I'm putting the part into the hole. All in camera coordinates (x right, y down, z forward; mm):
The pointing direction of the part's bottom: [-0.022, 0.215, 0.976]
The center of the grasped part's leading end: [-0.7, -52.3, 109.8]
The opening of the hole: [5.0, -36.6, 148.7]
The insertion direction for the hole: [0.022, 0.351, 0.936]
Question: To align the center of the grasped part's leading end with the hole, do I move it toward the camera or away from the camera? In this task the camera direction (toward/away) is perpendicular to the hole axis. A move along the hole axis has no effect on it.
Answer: toward
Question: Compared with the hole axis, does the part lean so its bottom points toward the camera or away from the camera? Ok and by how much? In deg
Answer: away, 8.1°
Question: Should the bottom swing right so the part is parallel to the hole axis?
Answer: yes
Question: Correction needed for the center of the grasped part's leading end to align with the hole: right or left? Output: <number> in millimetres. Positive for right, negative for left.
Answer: 4.9
